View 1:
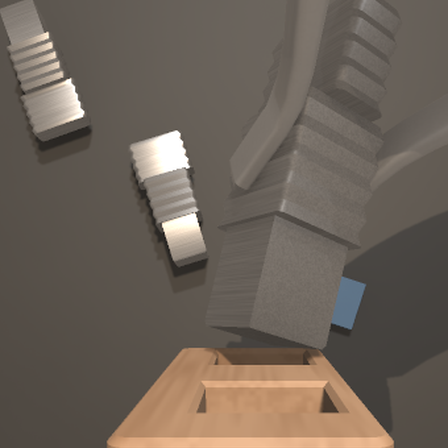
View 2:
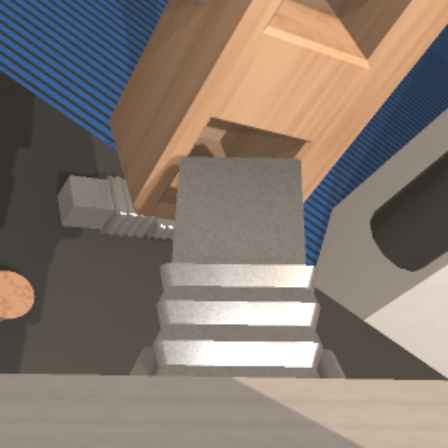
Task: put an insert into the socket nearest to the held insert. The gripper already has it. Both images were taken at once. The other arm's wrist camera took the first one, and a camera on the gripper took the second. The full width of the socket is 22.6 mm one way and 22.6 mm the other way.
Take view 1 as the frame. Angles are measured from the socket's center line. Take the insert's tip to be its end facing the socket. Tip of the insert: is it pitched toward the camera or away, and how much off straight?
Toward, 13°
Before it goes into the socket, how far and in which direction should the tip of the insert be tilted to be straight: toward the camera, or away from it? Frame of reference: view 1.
13° away from the camera
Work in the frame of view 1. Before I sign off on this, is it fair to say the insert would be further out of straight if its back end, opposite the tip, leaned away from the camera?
Yes
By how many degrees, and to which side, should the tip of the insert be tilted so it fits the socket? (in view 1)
13° to the right
